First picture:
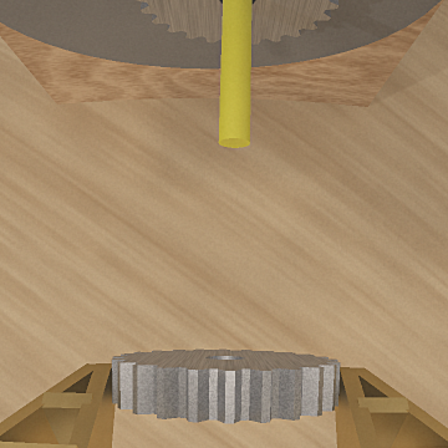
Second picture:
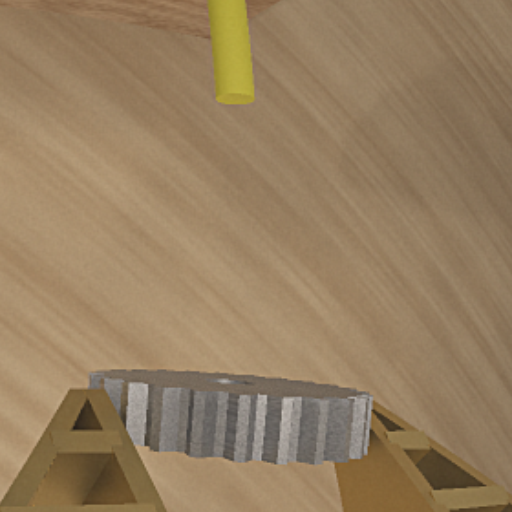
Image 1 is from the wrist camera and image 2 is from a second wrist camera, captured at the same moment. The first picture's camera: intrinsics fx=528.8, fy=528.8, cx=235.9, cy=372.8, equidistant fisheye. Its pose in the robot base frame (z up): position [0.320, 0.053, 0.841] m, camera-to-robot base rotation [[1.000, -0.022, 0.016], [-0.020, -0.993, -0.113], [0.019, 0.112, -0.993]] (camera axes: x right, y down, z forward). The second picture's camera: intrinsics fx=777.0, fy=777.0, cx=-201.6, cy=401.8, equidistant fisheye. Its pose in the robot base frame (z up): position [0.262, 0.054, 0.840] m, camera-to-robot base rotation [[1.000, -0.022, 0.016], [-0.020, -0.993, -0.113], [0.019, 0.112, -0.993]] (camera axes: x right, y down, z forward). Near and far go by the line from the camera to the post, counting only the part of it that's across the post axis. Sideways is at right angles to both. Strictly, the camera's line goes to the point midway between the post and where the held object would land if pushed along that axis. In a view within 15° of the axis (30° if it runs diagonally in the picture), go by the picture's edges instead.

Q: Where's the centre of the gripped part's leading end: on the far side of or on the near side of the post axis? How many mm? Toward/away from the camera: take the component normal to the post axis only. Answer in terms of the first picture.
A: far side, 0.1 mm
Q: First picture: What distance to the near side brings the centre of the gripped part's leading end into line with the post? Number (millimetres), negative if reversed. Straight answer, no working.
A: 0.1
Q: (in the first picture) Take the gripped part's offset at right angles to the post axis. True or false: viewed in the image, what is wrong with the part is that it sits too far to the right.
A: False
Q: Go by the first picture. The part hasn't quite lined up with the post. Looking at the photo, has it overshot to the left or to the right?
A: It has overshot to the left.
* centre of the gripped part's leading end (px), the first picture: (225, 357)
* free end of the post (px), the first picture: (234, 143)
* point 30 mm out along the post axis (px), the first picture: (231, 314)
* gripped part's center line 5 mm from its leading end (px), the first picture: (225, 386)
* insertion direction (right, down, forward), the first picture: [0.02, -0.99, -0.11]
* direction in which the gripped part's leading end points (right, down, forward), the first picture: [0.02, -0.99, -0.12]
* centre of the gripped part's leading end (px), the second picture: (230, 381)
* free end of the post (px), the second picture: (235, 99)
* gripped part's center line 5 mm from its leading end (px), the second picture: (228, 420)
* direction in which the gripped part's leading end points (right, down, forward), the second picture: [0.02, -0.99, -0.12]
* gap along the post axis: 37.4 mm
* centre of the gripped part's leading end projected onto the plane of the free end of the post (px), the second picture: (230, 98)
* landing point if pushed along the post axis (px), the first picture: (230, 143)
